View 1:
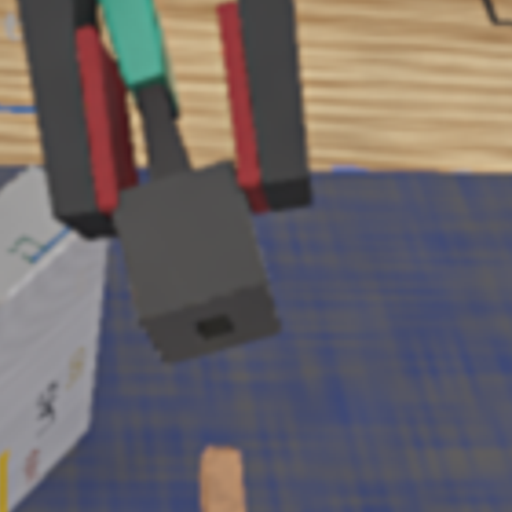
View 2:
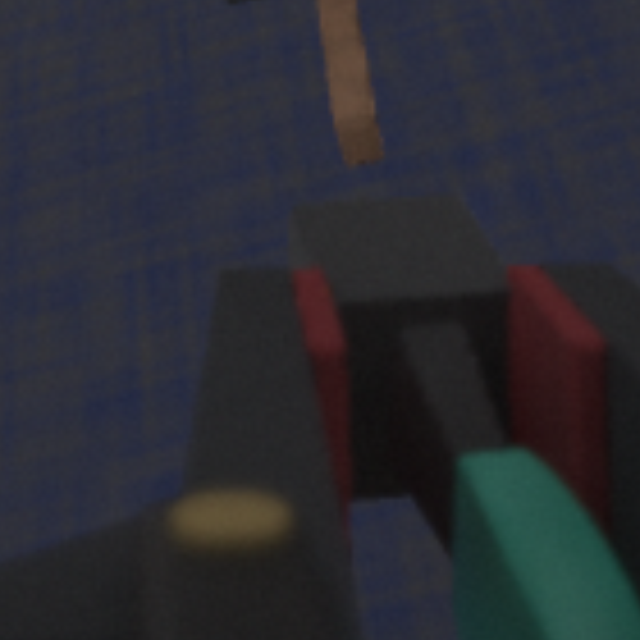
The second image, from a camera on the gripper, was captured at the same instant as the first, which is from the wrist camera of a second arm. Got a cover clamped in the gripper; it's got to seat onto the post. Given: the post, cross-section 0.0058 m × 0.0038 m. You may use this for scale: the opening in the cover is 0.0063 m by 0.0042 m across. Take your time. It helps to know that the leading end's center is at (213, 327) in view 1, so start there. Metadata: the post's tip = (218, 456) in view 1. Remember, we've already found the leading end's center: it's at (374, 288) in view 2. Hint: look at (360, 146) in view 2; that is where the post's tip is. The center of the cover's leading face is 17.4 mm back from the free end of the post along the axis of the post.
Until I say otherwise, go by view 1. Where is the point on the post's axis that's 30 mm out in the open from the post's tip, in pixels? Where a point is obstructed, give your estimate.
(200, 234)

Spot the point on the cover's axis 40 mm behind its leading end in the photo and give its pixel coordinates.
(139, 42)

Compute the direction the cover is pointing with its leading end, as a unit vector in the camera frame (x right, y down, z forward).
[0.19, 0.91, -0.36]

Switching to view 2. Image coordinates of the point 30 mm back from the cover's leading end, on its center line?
(487, 522)

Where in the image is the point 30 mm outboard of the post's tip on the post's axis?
(398, 391)

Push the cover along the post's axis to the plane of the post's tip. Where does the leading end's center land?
(354, 157)

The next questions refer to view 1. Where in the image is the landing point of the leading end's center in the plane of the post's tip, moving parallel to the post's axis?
(225, 461)

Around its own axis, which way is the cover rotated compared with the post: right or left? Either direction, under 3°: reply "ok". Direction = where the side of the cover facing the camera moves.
left

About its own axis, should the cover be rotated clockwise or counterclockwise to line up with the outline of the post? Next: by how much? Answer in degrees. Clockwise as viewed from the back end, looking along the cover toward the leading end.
counterclockwise, 15°

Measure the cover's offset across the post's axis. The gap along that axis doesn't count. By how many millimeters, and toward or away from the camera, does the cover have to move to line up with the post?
1 mm toward the camera.

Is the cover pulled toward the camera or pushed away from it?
pushed

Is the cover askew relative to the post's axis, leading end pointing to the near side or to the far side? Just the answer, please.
far side

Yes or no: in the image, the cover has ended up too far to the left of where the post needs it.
No

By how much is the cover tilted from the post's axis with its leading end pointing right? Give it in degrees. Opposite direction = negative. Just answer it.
+9

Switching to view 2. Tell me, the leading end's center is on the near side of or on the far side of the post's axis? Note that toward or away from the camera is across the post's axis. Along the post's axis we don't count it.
far side

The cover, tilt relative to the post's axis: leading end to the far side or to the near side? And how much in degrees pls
far side, 12°
